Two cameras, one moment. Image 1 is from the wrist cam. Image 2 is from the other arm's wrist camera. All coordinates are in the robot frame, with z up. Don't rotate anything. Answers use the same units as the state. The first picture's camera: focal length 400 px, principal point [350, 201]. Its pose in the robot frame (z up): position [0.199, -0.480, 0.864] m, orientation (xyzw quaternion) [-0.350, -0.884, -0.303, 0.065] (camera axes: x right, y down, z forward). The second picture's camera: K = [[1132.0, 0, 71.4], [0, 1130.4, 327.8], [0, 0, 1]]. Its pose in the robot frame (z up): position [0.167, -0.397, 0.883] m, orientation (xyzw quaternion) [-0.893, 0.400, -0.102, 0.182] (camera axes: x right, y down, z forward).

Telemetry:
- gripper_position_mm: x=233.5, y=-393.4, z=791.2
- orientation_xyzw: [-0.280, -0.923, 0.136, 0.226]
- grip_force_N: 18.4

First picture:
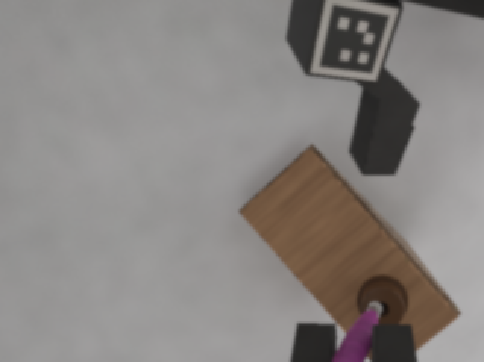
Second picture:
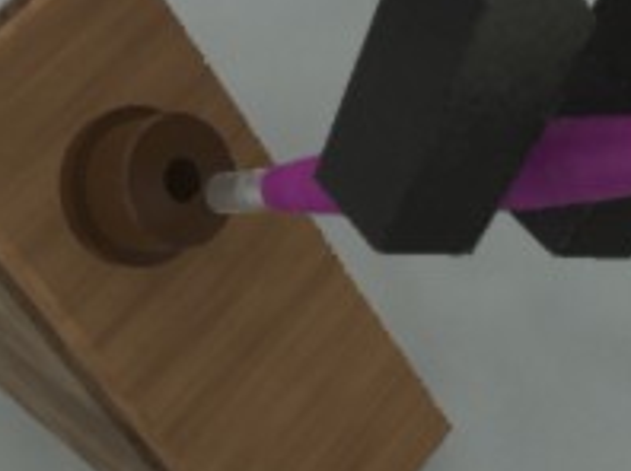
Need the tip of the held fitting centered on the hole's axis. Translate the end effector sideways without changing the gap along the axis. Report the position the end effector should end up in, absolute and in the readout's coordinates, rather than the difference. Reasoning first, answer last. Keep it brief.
Now at x=233.5, y=-393.4, z=791.2
Move by x=-0.7, y=2.4, z=1.8
x: 233.5 - 0.7 = 232.8
y: -393.4 + 2.4 = -391.0
z: 791.2 + 1.8 = 793.0
Answer: x=232.8, y=-391.0, z=793.0
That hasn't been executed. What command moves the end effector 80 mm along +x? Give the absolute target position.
x=313.5, y=-393.4, z=791.2
